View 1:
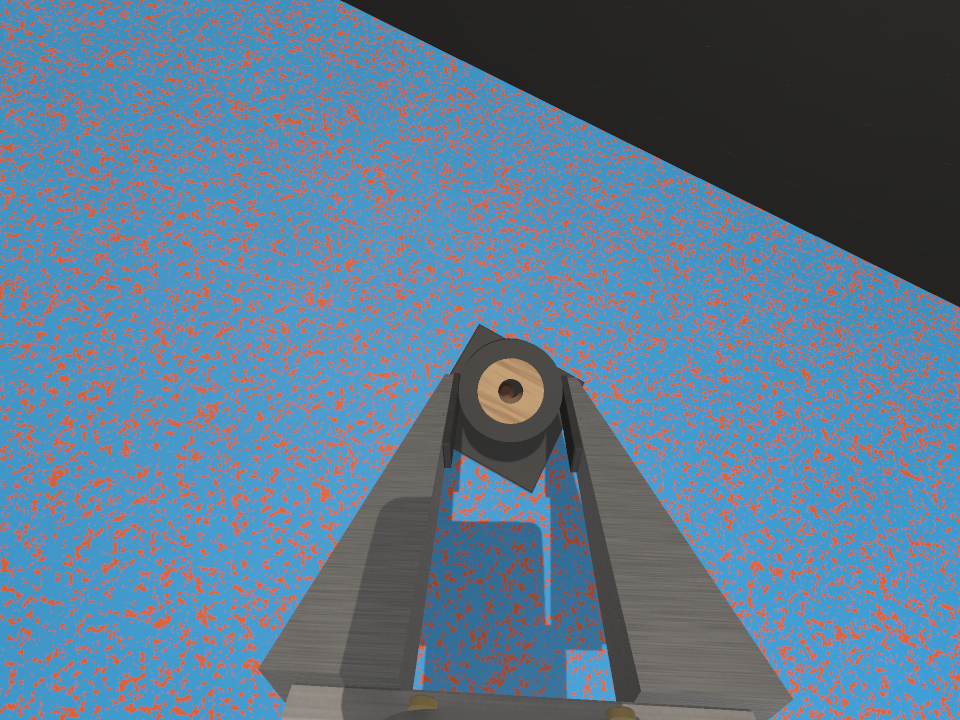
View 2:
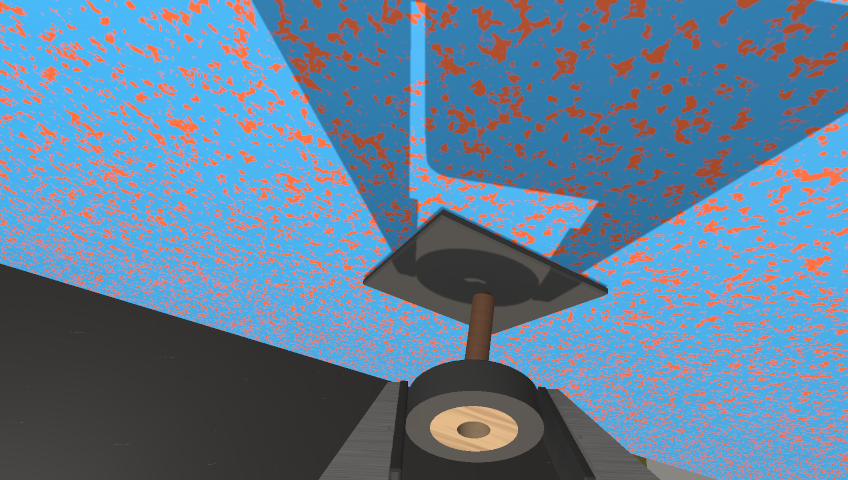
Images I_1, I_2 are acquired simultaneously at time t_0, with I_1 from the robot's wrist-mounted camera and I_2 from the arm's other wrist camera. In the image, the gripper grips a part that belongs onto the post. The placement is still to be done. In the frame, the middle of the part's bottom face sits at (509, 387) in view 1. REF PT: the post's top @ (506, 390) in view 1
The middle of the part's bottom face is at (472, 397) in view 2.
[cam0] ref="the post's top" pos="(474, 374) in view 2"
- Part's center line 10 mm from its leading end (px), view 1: (510, 391)
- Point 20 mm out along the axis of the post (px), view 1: (515, 381)
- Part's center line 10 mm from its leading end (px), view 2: (473, 428)
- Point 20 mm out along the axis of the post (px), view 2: (466, 440)
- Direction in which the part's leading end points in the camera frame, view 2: [0.06, -0.61, 0.79]
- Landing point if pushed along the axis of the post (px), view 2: (475, 374)
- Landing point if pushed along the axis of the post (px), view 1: (505, 390)
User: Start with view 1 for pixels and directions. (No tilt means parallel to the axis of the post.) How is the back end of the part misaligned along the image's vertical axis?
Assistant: Tilted down
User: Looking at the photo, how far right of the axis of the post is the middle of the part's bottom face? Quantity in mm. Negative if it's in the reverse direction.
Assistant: -0.2
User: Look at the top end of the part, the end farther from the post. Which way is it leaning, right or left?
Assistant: Left
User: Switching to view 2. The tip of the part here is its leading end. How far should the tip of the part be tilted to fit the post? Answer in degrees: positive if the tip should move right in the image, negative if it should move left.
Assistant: +8°
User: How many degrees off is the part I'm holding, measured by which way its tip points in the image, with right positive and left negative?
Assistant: -8°
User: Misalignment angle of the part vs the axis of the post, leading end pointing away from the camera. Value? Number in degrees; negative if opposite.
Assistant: 20
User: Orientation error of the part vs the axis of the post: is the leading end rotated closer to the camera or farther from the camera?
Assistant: Farther
